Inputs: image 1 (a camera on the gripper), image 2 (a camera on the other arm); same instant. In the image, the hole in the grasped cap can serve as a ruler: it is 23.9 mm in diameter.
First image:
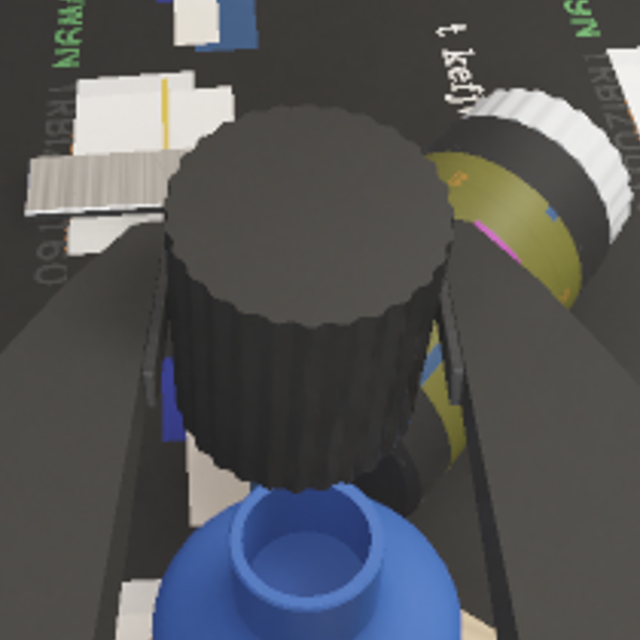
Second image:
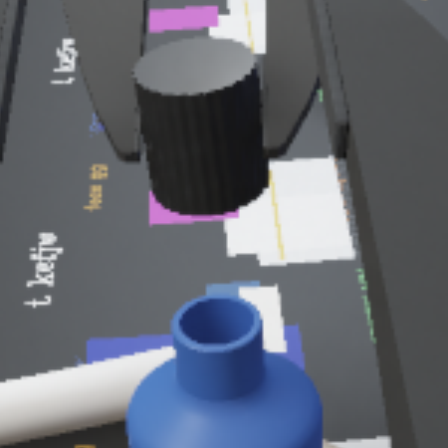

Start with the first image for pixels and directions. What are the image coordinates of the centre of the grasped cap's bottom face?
(295, 386)

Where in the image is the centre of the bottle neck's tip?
(306, 538)

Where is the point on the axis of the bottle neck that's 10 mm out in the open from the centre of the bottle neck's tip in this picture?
(306, 505)

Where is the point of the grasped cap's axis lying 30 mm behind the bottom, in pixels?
(308, 218)

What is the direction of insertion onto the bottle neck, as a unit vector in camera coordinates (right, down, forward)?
[0.00, 0.66, 0.75]

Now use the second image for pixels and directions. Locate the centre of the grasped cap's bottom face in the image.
(211, 183)

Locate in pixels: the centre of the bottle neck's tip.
(216, 321)

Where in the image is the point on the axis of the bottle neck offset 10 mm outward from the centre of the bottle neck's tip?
(214, 290)

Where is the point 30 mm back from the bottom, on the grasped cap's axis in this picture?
(195, 71)

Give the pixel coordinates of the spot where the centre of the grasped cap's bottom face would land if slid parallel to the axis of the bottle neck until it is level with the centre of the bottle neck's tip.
(221, 318)

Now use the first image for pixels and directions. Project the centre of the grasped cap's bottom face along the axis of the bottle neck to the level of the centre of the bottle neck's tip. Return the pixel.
(298, 544)

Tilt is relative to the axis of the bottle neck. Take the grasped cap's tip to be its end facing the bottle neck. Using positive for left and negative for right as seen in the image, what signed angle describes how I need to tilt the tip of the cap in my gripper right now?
-3°

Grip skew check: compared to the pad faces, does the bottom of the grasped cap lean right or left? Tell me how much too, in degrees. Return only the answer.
Left, 3°

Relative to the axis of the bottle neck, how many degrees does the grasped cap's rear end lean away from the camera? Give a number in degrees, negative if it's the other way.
-1

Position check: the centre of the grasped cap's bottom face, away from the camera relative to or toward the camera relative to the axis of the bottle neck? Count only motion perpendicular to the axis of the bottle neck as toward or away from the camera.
Toward

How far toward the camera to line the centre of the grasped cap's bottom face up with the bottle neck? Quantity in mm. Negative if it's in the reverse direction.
-1.0
